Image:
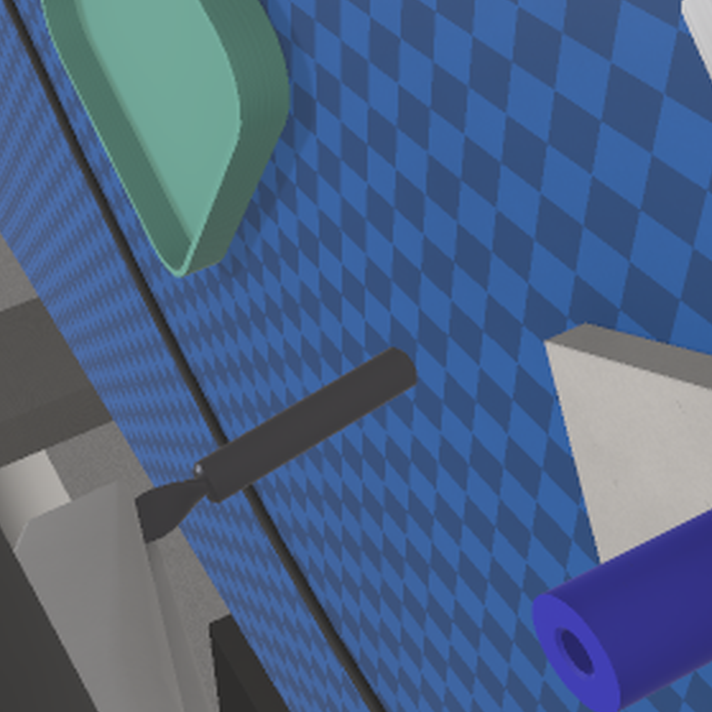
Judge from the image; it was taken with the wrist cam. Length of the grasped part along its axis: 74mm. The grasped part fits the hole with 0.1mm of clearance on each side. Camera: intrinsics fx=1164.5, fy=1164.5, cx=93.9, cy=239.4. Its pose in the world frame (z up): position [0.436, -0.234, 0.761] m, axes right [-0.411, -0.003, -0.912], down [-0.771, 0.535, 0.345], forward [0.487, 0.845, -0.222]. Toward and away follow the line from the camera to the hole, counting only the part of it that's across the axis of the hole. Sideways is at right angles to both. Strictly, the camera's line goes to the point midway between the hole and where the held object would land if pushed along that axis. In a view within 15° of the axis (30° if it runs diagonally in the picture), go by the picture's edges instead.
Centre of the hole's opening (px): (574, 654)
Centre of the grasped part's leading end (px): (406, 364)
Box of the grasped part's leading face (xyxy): [394, 348, 417, 379]
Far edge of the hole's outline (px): (563, 655)
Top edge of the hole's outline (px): (561, 631)
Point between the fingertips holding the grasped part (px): (94, 537)
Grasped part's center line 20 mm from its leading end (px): (285, 436)
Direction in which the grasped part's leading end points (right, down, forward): [0.86, -0.46, 0.20]
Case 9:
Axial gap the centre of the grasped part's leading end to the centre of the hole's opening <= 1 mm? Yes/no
No
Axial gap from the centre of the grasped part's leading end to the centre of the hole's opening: 5.8 mm
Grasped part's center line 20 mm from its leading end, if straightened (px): (279, 419)
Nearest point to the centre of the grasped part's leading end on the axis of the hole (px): (538, 672)
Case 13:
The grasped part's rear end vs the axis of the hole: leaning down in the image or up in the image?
Down
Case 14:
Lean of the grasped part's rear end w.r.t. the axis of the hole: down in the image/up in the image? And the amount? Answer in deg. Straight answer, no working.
6 degrees down
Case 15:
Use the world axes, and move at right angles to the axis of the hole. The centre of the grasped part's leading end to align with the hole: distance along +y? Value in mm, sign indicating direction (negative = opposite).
18.1
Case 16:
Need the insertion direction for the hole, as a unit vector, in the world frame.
[0.00, 0.00, -1.00]
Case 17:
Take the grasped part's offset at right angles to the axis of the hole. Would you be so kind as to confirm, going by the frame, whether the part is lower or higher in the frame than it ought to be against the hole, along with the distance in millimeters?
Higher, 43.1 mm
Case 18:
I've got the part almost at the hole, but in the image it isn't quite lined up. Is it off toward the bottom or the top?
top
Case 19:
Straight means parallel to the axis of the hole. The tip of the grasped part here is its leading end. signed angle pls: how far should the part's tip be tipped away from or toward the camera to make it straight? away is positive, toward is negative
+4°
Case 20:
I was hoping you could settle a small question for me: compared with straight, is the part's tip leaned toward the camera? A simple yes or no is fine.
Yes
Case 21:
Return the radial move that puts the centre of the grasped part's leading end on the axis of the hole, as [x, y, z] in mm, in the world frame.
[-40.6, 18.1, 0.0]
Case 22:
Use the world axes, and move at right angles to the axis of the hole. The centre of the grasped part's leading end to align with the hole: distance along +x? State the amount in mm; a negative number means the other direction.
-40.6
